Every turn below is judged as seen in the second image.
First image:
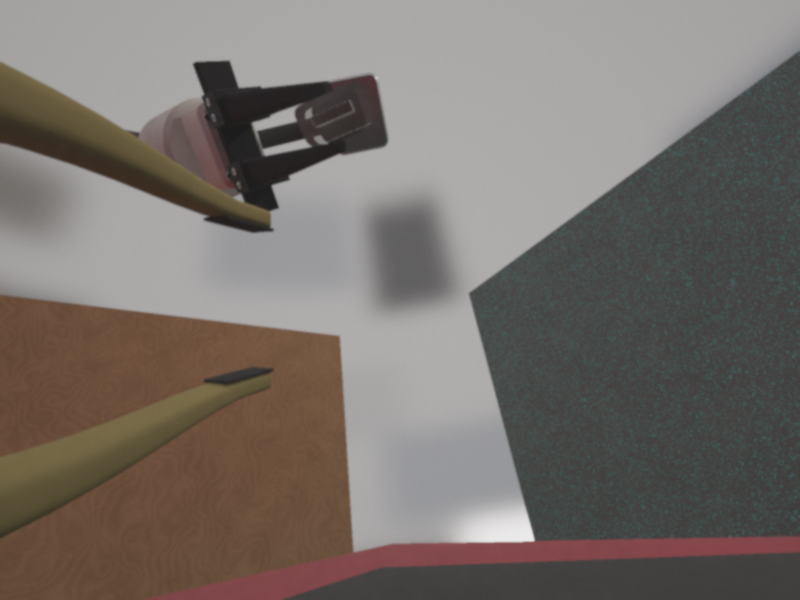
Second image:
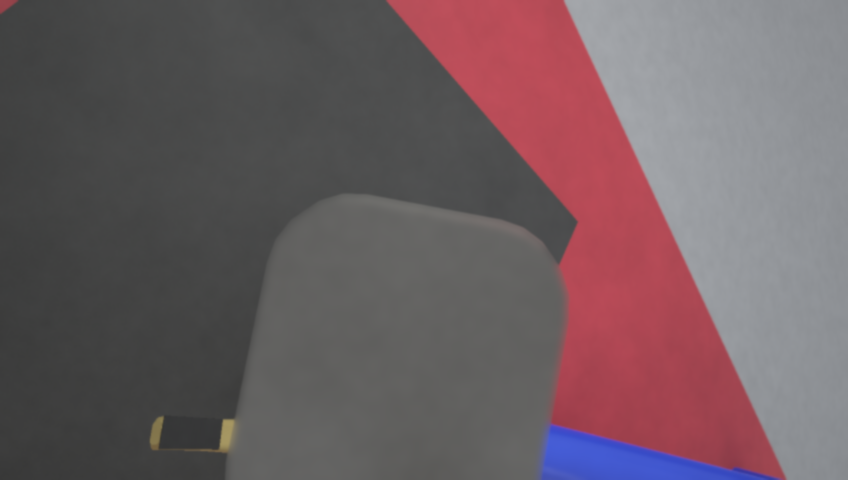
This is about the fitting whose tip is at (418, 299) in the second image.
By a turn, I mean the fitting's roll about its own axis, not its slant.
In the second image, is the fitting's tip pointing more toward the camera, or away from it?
away
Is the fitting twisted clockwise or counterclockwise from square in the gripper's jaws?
clockwise
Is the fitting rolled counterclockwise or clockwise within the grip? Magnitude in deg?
10° clockwise
